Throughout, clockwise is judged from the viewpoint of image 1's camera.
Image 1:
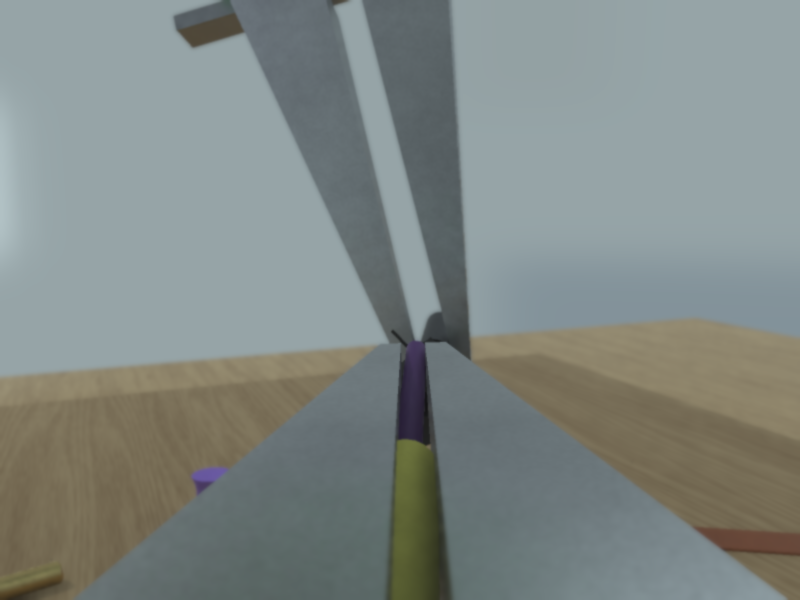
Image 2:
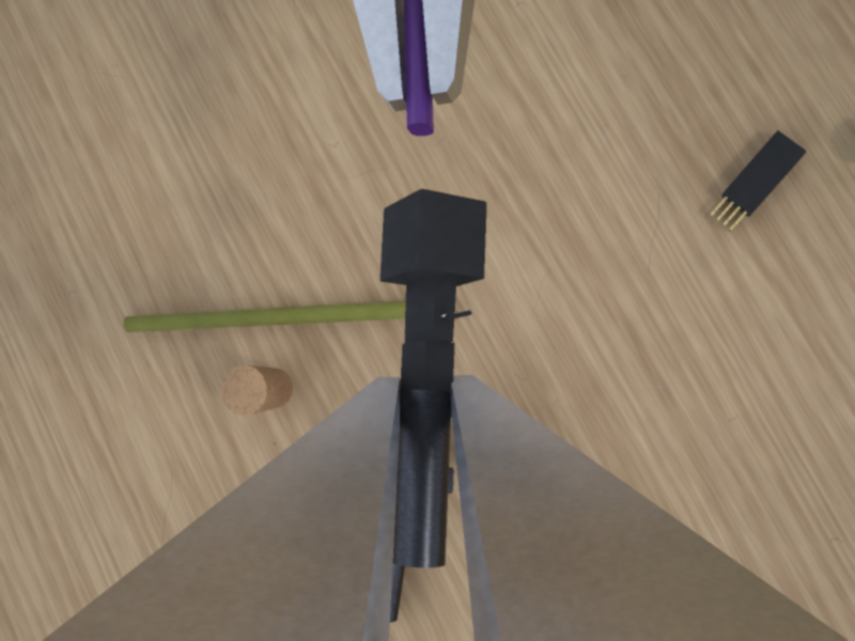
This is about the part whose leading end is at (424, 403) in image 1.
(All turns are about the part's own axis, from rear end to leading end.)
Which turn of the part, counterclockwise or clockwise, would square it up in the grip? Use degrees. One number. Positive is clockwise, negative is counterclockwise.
28
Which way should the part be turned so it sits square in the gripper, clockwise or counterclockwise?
Clockwise
